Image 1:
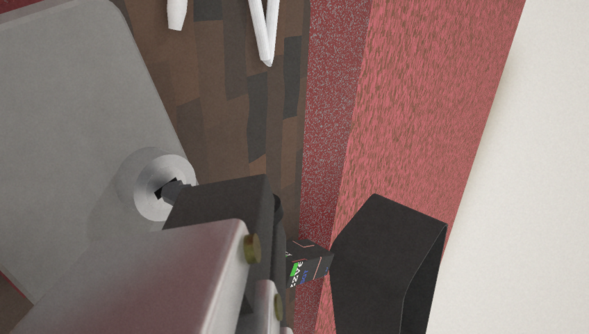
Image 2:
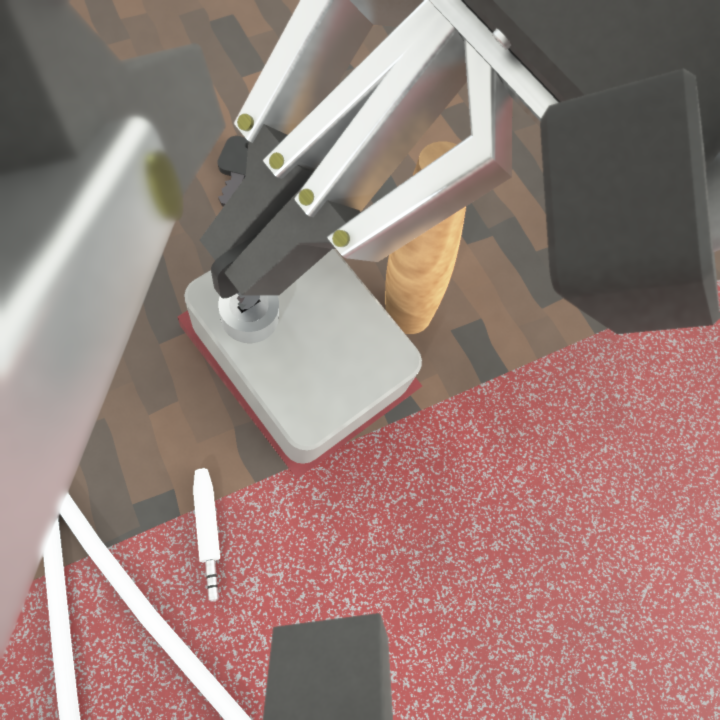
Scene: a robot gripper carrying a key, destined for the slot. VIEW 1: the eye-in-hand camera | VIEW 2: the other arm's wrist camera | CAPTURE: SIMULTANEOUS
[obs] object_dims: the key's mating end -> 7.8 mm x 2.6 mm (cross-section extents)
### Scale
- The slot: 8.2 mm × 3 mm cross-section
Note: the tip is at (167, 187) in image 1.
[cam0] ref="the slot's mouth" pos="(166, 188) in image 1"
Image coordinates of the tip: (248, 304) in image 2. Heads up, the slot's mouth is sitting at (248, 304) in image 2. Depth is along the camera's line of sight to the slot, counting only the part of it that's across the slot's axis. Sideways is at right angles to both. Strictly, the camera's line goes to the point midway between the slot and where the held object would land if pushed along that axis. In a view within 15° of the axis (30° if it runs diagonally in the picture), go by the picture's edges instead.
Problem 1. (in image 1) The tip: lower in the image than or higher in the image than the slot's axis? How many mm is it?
0 mm
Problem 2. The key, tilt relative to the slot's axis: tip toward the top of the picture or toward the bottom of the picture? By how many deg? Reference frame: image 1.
0°
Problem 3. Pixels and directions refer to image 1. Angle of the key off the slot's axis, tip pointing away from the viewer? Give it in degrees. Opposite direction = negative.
0
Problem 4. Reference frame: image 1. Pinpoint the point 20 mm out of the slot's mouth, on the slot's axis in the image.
(207, 207)
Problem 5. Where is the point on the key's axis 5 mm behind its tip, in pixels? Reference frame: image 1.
(176, 192)
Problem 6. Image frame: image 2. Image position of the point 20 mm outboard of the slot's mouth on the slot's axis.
(247, 278)
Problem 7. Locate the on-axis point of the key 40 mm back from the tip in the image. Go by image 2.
(245, 249)
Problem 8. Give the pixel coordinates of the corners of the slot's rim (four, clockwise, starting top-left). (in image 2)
(236, 307), (256, 294), (261, 301), (241, 313)
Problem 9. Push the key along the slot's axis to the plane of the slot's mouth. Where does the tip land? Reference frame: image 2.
(248, 304)
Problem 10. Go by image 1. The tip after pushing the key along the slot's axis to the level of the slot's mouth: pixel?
(167, 187)
